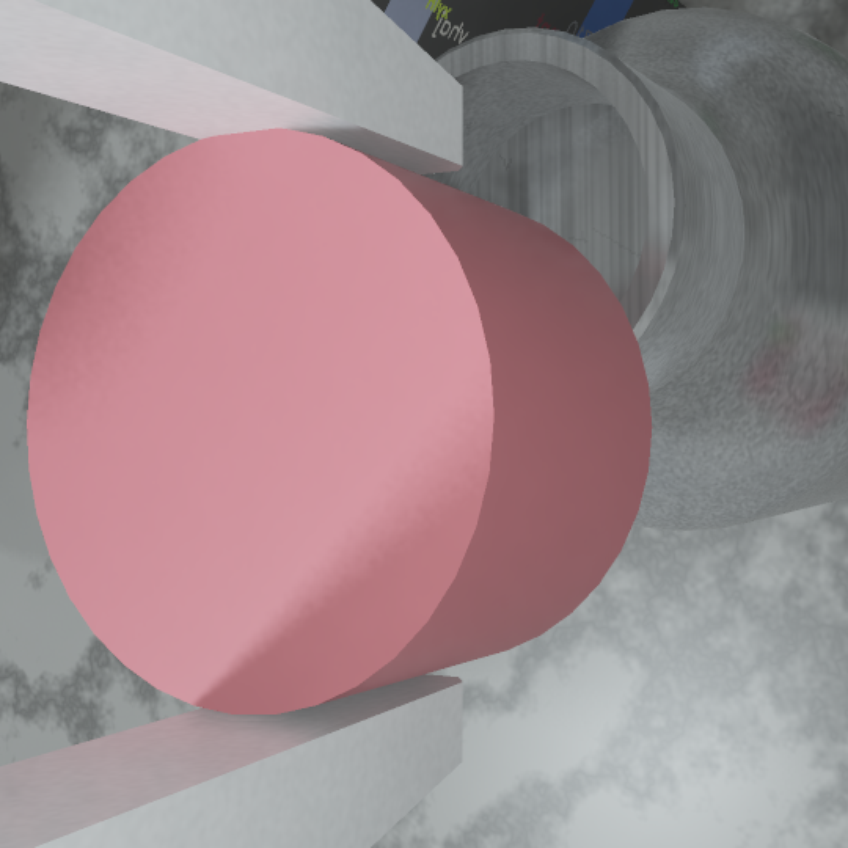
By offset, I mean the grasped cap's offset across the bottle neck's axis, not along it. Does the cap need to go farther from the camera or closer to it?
Farther from the camera, by 3.8 mm.
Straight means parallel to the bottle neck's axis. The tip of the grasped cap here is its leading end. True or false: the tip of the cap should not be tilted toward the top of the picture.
False
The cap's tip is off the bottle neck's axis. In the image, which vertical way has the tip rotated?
Down
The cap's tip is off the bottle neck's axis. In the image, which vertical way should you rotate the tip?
Up
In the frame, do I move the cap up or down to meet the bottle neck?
up
